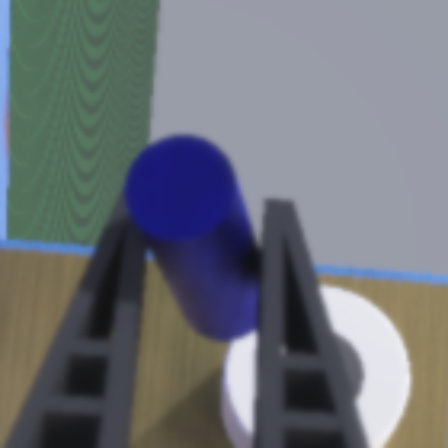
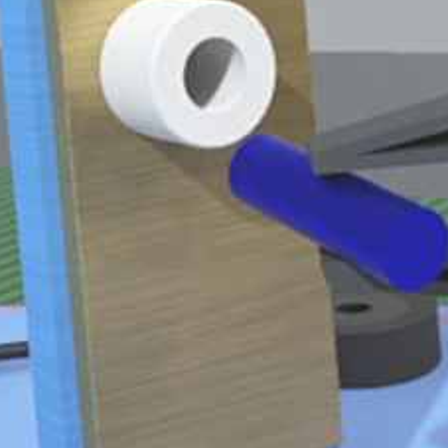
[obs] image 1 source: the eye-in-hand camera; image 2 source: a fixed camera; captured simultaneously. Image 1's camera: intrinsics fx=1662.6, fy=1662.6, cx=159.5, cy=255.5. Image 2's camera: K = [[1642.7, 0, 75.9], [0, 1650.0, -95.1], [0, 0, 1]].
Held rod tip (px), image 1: (225,296)
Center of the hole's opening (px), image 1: (316,373)
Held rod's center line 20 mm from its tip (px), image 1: (201,238)
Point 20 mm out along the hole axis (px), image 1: (330,331)
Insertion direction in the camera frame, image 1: [0.02, 0.30, 0.95]
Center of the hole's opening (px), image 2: (215,74)
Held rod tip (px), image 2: (259,170)
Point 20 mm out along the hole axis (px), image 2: (291,86)
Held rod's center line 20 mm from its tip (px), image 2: (344,213)
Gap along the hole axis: 16 mm
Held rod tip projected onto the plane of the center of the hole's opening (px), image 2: (199,155)
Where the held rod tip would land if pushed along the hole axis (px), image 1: (222,333)
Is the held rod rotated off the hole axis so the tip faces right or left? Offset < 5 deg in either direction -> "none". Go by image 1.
Right
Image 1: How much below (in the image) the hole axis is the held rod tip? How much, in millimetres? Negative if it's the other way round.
-5
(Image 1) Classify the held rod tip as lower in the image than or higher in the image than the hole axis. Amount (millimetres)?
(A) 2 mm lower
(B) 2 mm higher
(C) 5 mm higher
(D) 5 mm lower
C
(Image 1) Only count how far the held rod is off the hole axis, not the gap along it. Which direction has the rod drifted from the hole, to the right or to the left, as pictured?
It has drifted to the left.
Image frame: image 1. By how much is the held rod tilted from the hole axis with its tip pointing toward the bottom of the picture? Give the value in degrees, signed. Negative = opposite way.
1
